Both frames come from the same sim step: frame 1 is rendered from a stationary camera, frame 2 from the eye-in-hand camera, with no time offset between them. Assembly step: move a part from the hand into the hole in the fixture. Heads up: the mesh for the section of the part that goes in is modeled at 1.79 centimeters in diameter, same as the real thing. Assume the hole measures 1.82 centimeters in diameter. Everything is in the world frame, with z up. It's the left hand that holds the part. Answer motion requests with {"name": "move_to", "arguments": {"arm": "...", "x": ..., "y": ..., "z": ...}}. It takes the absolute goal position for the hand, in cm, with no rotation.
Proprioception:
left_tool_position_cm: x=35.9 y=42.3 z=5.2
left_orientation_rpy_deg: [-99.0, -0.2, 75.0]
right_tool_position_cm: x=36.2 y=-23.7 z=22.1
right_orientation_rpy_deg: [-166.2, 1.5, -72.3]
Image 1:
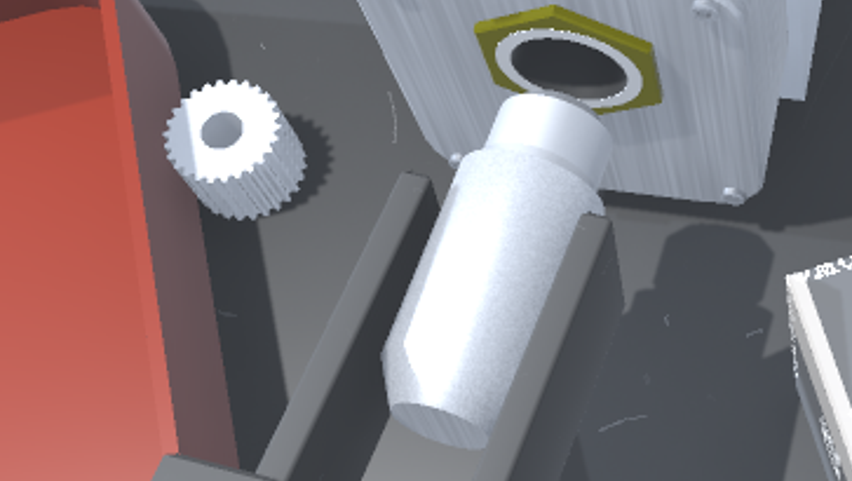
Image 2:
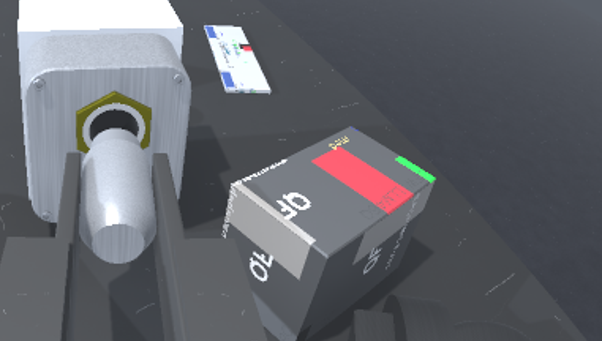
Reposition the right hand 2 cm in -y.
{"name": "move_to", "arguments": {"arm": "right", "x": 36.2, "y": -25.7, "z": 22.1}}
